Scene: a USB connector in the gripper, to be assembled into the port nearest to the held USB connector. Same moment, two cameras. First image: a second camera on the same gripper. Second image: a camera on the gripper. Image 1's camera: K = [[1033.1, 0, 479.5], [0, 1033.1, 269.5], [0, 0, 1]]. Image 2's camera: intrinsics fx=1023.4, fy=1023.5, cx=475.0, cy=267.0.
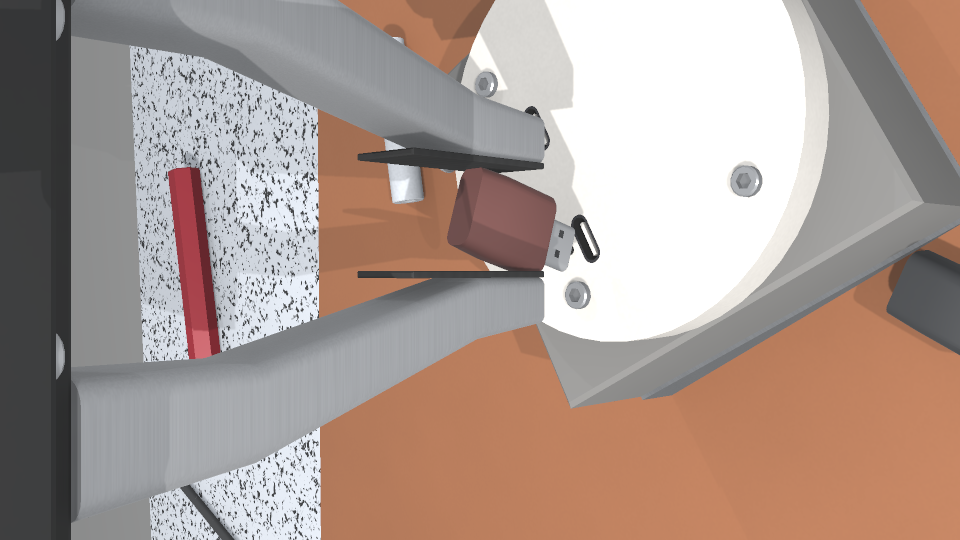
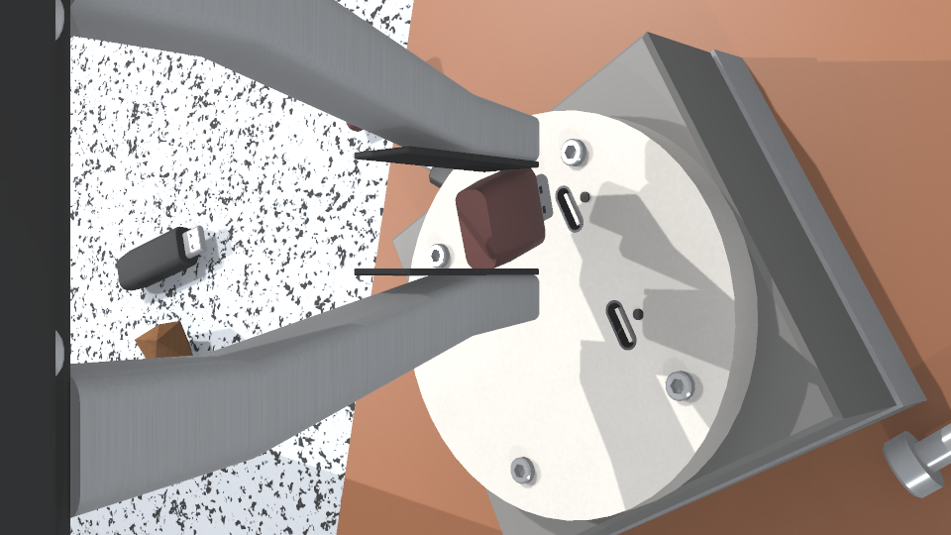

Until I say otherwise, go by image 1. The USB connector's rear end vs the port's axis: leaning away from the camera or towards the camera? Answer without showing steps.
Away

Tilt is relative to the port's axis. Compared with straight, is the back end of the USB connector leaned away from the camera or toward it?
Away from the camera

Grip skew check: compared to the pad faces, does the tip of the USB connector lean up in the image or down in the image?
Down

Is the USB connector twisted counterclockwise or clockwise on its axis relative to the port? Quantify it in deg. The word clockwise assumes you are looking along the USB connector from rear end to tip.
29° clockwise

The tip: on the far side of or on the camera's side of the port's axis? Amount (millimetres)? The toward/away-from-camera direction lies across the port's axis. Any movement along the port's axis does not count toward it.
0.9 mm to the camera's side

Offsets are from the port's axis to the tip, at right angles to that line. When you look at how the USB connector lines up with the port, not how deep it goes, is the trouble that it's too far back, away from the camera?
No
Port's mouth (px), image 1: [585, 238]
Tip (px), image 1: [567, 249]
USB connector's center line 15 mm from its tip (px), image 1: [505, 223]
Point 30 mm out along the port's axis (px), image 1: [471, 236]
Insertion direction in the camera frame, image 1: [0.69, -0.01, 0.72]
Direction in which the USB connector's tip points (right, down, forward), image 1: [0.75, 0.29, 0.59]
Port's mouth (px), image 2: [569, 208]
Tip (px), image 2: [545, 195]
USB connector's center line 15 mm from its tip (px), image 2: [503, 216]
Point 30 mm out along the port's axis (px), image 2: [460, 199]
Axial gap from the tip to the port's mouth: 6.2 mm
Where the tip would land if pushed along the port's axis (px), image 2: [565, 197]
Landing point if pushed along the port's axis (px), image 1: [589, 250]

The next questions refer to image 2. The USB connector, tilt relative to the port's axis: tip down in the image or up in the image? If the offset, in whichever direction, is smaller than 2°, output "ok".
Up

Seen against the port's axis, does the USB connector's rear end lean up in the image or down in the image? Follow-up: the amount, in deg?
16° down
